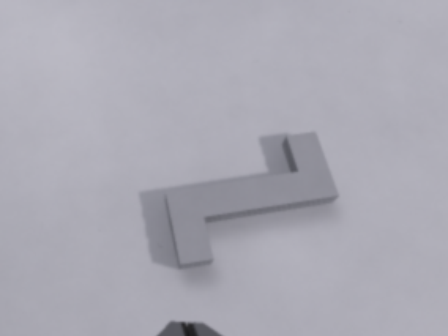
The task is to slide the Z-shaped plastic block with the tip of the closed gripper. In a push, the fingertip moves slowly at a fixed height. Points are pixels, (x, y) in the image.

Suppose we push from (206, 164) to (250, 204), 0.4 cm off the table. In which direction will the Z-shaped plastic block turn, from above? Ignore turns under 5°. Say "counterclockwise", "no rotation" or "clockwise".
counterclockwise
